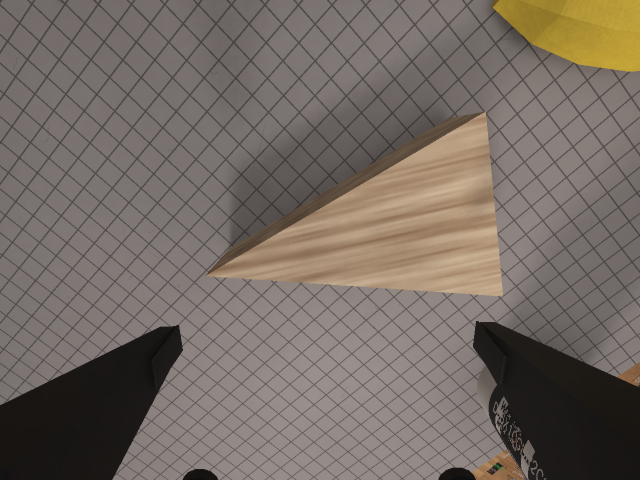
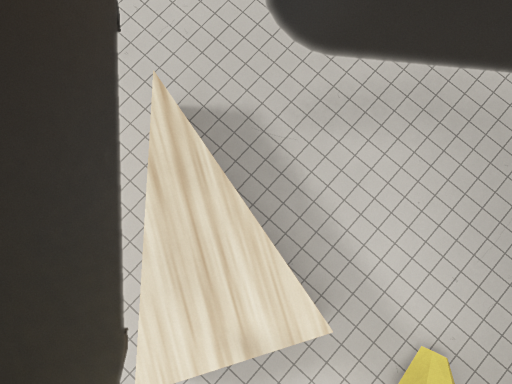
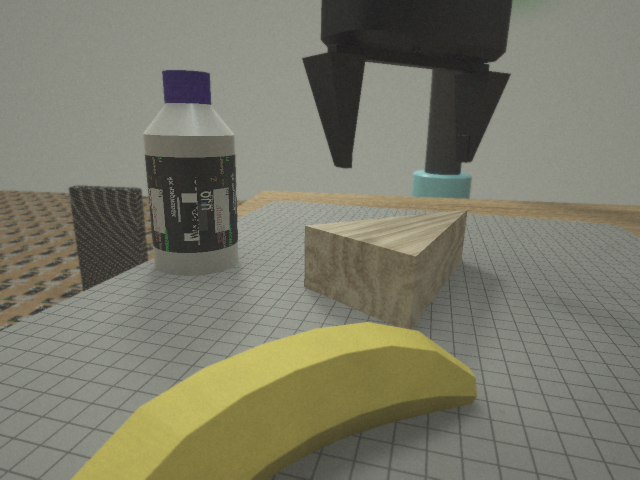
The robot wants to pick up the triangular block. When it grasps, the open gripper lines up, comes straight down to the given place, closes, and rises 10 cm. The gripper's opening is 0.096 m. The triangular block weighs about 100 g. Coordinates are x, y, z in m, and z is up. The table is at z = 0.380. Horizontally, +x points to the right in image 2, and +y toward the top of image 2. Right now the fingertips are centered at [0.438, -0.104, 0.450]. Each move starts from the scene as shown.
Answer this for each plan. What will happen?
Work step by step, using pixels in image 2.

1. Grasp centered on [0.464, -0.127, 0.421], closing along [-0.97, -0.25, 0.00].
Open fingertips: [72, 283] and [324, 218]
Their height above the table: 0.041 m
Way in: clear.
Between the pads: nothing. They close 0.003 m short of it.
Answer: The fingers miss it, and close on air.

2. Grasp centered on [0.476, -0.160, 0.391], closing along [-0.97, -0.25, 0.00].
Open fingertips: [124, 363] and [345, 305]
Their height above the table: 0.011 m
Way in: clear.
The fingers overlap it by 0.026 m from their tips.
Width at the pads: 0.072 m
Once gripped, the pads press on it about 10° from head-on.
Weight: about 100 g
Center of mass: [210, 259], 0.033 m horizontally from the middle of where it's gripped
The pads can hold that.
Answer: It's held firmly, and lifts cleanly.

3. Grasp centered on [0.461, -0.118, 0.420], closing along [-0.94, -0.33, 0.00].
Open fingertips: [67, 268] and [311, 183]
Their height above the table: 0.040 m
Way in: clear.
Between the pads: nothing. They close 0.003 m short of it.
Answer: The fingers miss it, and close on air.
